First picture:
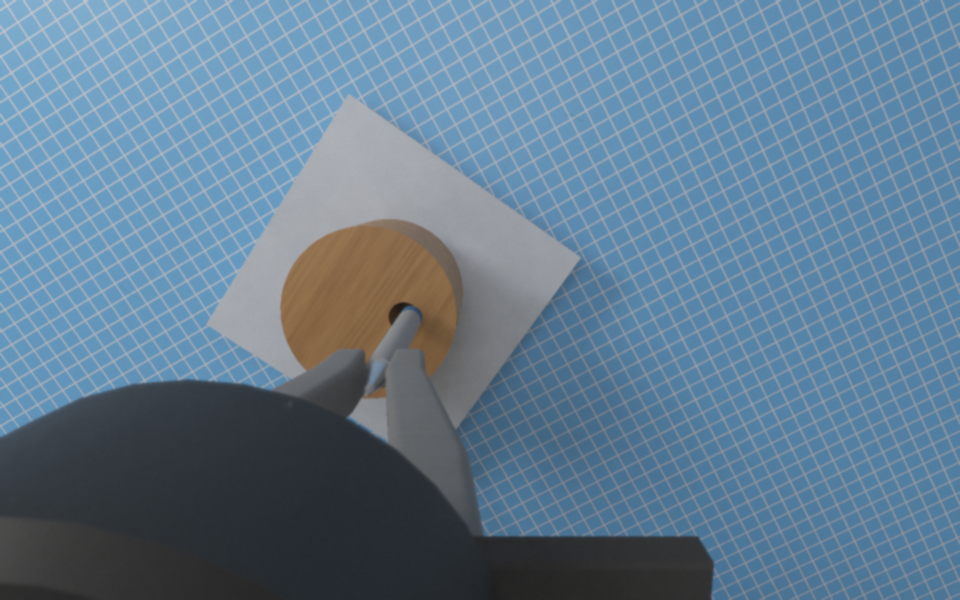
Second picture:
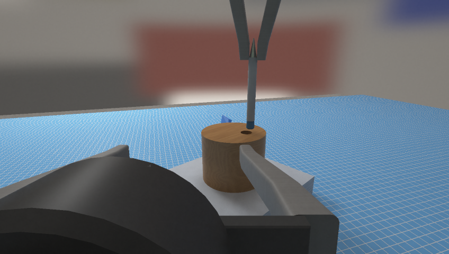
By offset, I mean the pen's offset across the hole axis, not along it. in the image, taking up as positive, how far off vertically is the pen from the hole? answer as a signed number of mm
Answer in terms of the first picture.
+1.5 mm
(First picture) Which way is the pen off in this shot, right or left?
It's off to the right.
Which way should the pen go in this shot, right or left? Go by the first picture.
It should go left.
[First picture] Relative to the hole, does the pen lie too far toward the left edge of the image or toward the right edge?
It lies too far toward the right edge.
